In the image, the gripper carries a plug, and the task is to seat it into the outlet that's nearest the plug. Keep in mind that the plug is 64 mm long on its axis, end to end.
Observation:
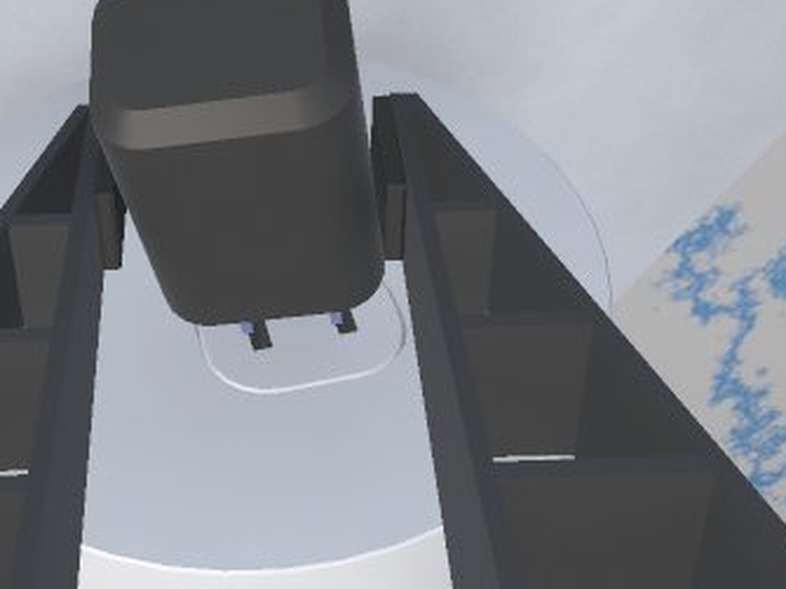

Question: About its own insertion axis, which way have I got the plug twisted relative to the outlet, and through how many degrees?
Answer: Clockwise, through 12 degrees.
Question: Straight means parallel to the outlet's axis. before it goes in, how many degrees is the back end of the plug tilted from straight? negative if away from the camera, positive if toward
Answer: +16°
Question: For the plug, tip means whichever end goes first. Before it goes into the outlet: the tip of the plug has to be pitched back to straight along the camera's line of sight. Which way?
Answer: Toward the lens
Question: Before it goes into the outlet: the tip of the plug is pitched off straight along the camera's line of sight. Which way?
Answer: Away from the lens
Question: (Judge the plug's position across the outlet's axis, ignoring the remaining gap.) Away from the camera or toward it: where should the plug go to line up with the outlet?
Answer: Away from it
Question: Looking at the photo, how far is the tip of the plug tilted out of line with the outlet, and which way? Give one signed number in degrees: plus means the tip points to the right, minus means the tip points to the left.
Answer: 7°
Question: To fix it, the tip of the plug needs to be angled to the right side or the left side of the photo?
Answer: It needs to be angled to the left side.
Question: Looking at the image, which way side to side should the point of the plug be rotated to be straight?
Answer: Left
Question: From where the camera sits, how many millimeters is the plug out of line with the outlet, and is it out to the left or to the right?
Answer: 1 mm, to the left
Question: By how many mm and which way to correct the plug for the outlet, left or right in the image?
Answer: 1 mm right
